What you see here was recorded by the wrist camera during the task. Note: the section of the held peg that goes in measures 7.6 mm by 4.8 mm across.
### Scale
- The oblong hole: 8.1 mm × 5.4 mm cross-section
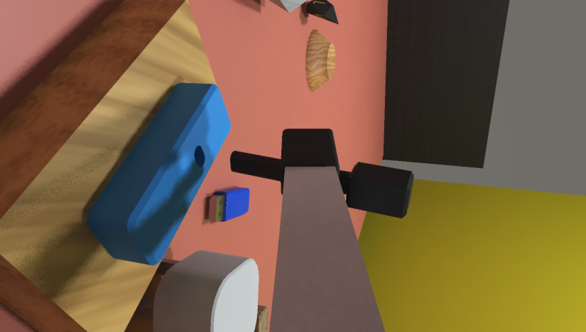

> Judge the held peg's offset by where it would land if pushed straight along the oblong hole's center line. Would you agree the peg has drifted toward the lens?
No

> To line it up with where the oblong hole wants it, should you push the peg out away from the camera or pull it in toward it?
Pull in

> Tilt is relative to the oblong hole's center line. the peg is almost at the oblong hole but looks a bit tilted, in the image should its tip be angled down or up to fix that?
its tip should be angled down.

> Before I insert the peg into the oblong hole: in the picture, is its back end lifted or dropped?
Dropped

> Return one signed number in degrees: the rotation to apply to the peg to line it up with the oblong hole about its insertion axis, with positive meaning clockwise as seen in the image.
-20

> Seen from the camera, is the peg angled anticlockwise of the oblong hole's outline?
No
